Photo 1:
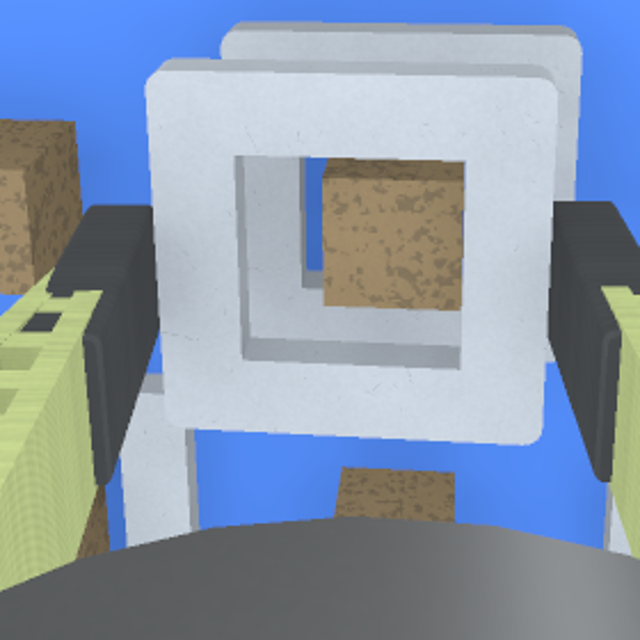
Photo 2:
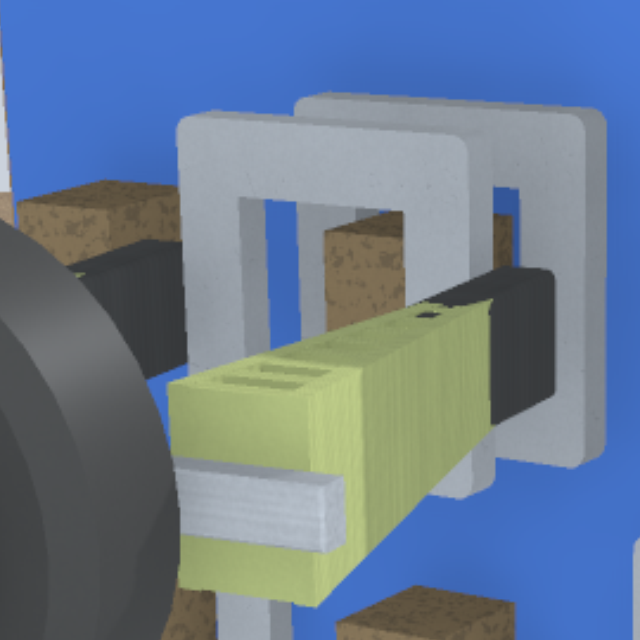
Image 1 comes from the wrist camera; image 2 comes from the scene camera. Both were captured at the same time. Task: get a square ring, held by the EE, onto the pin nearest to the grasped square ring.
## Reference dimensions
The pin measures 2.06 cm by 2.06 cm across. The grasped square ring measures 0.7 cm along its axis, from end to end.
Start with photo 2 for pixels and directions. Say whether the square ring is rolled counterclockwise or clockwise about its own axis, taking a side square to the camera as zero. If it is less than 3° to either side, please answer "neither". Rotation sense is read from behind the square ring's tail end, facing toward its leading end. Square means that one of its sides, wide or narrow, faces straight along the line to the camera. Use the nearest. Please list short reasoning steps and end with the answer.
Across its leading end, its midline runs from [342, 118] to [352, 468]
Square to the camera, that would run from [295, 125] to [399, 466]
So it's rolled about 19° clockwise
Answer: clockwise

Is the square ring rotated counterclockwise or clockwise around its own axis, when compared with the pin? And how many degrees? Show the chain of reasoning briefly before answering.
Across its leading end, its midline runs from [342, 118] to [352, 468]
Matched to the pin, that would run from [342, 118] to [352, 468]
So it's rolled about 0°
Answer: 0°

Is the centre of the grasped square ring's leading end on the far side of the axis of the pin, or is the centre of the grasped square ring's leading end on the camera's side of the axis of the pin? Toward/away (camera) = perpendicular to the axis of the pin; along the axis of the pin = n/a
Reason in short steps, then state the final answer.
Photo 2: leading end at [347, 297], pin at [377, 301]
Photo 1: leading end at [353, 244], pin at [392, 245]
Let g be the gap along the axis, d the offset away from photo 2's camera, and s the offset downward in photo 2
s ≈ -2.0 mm
In photo 2 it looks 4.4 mm out along the axis: 0.6 g + 0.8 d = 4.4
In photo 1 it looks -5.6 mm across the axis (right is positive): -0.9 d + 0.45 s = -5.6
Solving: g = 0.4 mm, d = 5.2 mm
Answer: far side

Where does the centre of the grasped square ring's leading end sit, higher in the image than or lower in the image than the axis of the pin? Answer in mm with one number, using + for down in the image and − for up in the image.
-2.0
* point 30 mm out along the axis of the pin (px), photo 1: [378, 347]
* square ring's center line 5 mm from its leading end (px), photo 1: [350, 259]
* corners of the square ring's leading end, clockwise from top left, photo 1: [156, 57], [555, 64], [538, 419], [177, 402]
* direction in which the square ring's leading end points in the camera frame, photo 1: [0.10, -0.29, 0.95]
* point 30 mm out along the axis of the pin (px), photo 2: [264, 339]
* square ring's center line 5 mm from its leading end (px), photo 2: [329, 303]
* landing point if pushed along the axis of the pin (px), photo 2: [348, 297]
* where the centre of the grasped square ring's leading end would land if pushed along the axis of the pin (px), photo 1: [354, 243]

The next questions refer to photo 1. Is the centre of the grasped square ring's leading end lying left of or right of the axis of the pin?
left

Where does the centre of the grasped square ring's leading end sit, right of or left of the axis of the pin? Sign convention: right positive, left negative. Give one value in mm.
-5.6
